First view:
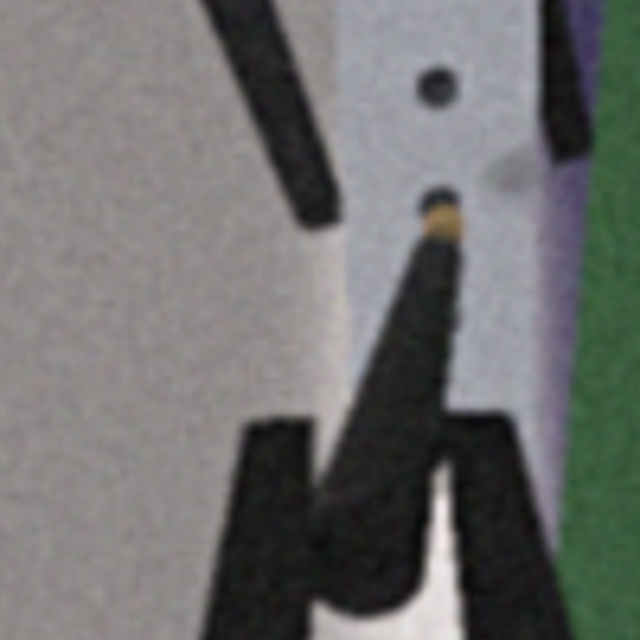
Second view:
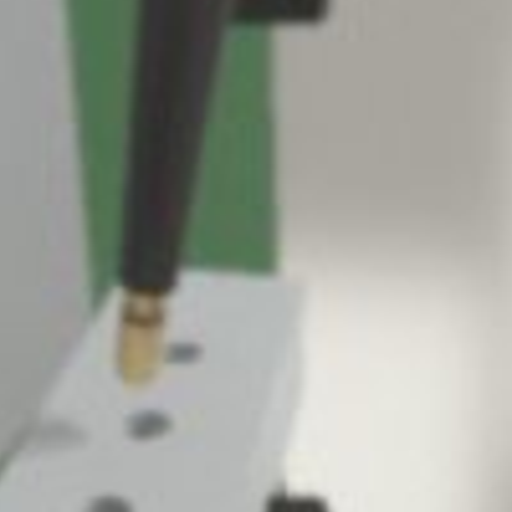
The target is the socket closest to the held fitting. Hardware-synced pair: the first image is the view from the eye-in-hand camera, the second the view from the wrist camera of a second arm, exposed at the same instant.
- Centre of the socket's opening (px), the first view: [440, 208]
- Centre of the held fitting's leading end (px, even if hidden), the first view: [447, 219]
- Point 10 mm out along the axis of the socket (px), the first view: [445, 241]
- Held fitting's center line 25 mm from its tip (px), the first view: [423, 311]
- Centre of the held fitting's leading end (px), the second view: [135, 376]
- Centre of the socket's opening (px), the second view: [144, 423]
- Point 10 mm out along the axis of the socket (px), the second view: [140, 342]
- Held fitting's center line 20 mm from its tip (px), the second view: [157, 205]
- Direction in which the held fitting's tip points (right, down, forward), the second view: [-0.10, 0.88, 0.47]
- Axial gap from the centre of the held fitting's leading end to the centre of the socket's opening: 0.0066 m
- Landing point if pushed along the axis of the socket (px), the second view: [137, 430]
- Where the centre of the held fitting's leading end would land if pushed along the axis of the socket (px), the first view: [444, 198]
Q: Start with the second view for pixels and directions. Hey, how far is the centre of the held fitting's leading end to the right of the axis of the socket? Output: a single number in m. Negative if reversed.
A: -0.0008
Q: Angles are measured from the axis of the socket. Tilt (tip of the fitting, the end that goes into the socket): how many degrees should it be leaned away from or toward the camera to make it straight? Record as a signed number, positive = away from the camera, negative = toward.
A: -3°
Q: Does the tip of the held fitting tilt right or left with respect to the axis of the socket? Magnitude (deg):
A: 8° left
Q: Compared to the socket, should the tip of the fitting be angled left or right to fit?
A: Right.
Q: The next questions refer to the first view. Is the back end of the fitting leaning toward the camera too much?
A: Yes
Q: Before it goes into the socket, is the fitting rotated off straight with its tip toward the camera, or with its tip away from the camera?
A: It's rotated with its tip away from the camera.
